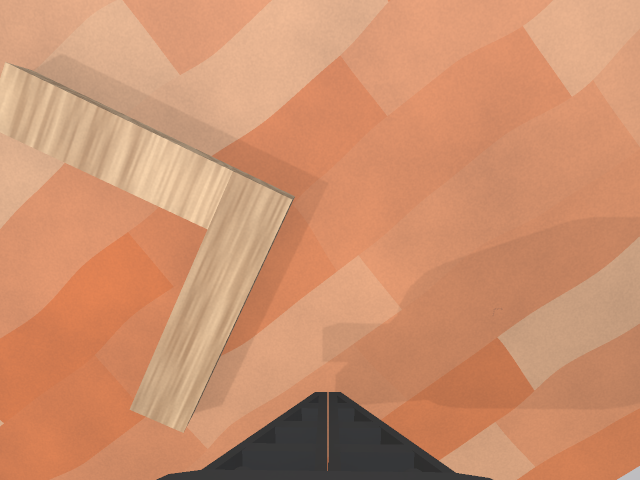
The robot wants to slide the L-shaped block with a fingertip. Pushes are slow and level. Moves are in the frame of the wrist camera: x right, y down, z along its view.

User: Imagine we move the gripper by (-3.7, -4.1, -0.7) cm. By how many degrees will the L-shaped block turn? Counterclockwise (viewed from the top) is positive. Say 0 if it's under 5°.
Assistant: 0

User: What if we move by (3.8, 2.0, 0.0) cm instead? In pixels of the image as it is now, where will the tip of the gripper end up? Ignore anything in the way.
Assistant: (441, 467)

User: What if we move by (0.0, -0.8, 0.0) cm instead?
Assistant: (327, 384)
